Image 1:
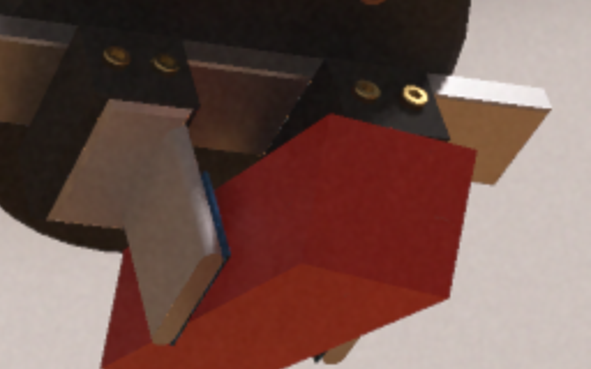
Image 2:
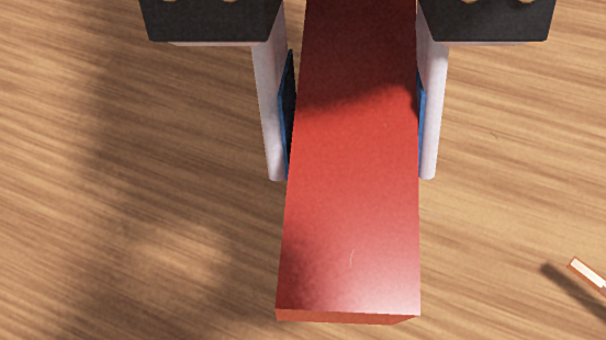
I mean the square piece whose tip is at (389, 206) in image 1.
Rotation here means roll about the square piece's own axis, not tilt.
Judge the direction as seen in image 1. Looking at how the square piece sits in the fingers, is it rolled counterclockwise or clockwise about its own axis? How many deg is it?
7° clockwise

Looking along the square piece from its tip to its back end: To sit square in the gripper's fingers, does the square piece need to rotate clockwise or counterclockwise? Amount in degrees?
7° counterclockwise

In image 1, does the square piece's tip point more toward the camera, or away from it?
Toward

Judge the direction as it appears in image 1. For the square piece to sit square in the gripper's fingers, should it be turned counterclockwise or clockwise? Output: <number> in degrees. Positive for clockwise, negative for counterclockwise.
-7
